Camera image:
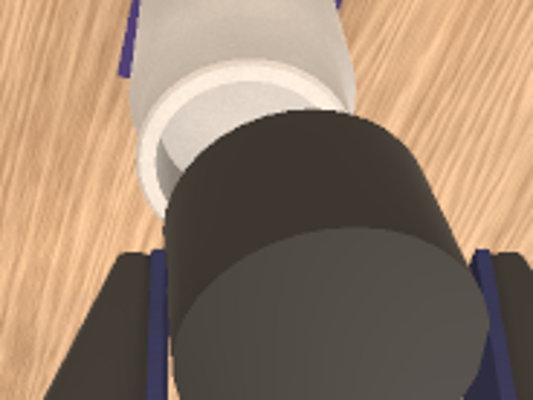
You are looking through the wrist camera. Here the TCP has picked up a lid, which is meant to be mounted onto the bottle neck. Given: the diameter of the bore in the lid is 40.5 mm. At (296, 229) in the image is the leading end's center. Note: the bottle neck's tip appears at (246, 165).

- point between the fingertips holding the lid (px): (314, 278)
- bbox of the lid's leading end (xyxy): [163, 108, 430, 331]
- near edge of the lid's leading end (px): (287, 110)
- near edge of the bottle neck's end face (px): (234, 66)
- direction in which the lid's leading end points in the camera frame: [-0.07, -0.64, 0.77]
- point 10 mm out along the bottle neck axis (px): (248, 196)
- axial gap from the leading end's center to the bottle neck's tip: 18.2 mm
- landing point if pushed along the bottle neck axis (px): (289, 170)

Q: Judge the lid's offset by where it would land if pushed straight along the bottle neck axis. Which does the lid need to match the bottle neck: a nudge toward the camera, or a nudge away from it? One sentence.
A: It needs a nudge toward the camera.

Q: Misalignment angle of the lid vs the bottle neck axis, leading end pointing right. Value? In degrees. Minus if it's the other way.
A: -4

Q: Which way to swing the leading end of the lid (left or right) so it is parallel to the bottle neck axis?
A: right

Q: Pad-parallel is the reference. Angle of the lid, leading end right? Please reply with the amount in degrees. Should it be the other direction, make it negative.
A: -4

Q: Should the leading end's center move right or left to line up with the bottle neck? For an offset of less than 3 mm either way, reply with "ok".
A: left

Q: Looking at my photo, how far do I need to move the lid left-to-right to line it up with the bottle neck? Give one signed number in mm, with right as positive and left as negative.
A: -7.4 mm
